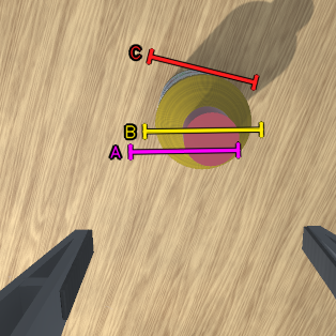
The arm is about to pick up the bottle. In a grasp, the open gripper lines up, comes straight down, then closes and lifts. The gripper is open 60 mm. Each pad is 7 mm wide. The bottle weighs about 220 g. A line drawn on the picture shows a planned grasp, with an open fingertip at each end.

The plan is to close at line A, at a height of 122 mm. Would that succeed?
No.
